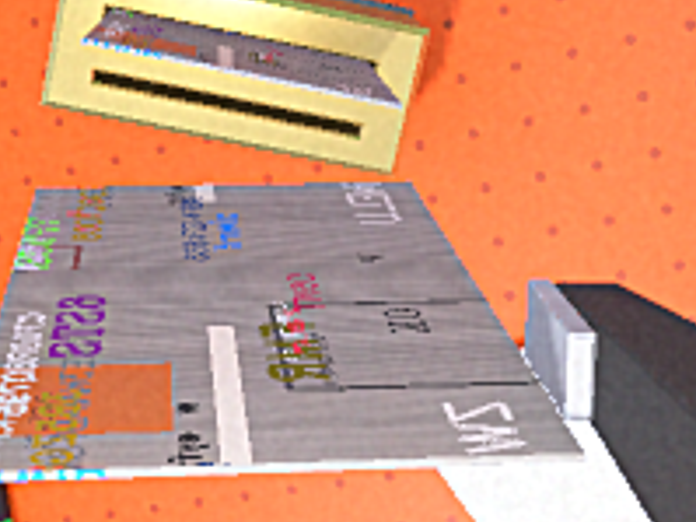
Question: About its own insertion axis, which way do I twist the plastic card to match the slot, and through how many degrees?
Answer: Clockwise, through 12 degrees.

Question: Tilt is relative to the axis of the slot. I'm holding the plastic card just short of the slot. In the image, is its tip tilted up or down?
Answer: Up

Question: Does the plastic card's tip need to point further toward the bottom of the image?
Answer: Yes

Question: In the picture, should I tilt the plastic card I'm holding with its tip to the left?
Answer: No

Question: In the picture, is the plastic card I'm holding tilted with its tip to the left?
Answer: Yes

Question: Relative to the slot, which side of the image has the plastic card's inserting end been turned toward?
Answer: Left
